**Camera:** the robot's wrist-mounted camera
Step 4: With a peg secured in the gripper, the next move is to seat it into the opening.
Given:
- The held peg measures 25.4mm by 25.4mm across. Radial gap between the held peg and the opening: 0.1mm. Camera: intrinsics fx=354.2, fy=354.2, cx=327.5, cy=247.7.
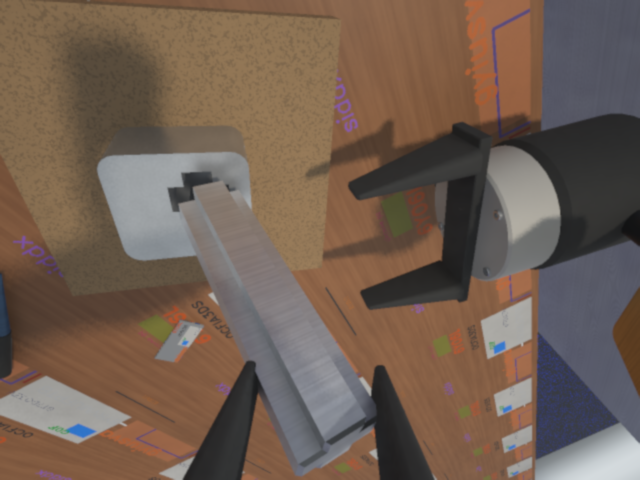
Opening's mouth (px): [200, 198]
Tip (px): [210, 206]
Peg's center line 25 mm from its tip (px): [230, 244]
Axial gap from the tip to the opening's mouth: 8 mm
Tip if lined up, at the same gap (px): [200, 207]
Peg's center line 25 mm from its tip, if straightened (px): [210, 239]
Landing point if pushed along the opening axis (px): [210, 197]
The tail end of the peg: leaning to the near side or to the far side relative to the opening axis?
Far side
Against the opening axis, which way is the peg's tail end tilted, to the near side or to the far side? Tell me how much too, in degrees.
7.3° to the far side
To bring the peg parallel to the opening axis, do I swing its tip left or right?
Right
